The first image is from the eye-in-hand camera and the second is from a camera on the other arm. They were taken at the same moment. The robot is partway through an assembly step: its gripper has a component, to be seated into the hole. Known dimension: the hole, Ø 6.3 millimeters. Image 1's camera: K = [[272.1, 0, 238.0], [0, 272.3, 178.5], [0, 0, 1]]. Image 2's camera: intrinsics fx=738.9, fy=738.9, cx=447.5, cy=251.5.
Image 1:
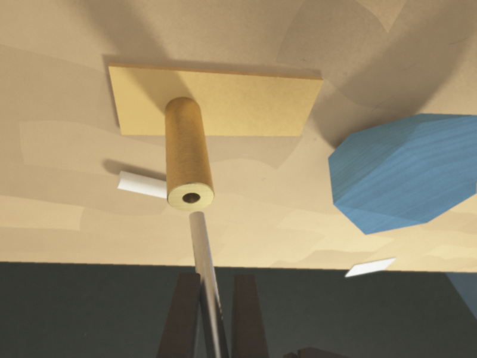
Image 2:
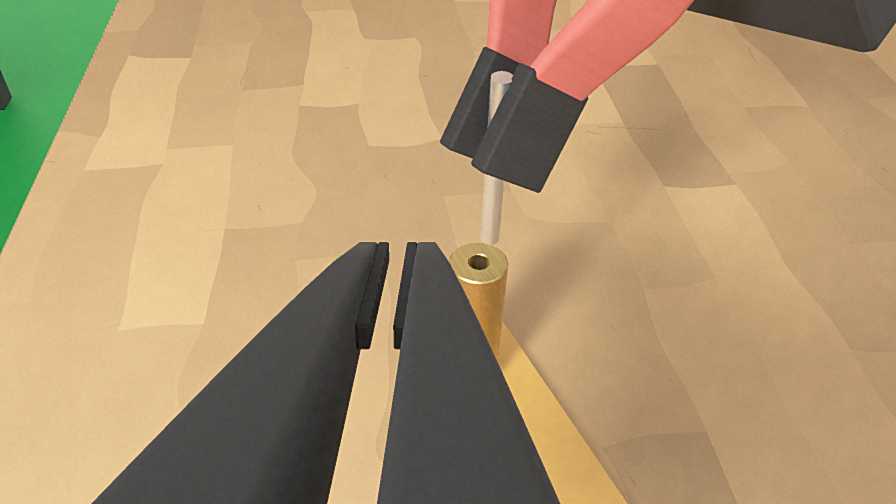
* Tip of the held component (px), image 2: (489, 238)
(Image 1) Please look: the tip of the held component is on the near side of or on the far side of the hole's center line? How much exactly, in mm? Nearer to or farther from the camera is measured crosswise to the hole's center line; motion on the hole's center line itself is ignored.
2.3 mm to the near side
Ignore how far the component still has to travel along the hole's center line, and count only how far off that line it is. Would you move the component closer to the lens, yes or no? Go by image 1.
No
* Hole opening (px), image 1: (191, 198)
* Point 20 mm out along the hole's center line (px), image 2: (482, 208)
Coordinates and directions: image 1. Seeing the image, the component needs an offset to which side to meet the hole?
The left
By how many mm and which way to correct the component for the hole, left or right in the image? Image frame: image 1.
1.3 mm left
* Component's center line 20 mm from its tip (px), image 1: (205, 273)
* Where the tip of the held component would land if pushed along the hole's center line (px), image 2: (487, 261)
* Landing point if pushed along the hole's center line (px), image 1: (194, 194)
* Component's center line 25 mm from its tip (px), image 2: (495, 169)
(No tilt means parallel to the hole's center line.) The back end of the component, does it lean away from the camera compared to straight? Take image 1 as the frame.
Yes
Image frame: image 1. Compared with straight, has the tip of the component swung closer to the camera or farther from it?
closer
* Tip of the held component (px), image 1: (196, 215)
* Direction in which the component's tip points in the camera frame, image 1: [-0.22, -0.77, 0.60]
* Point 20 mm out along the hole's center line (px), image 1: (195, 248)
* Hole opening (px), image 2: (478, 261)
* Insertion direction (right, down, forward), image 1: [-0.18, -0.76, 0.63]
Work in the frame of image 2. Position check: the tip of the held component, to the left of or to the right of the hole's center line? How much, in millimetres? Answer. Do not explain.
2.6 mm right
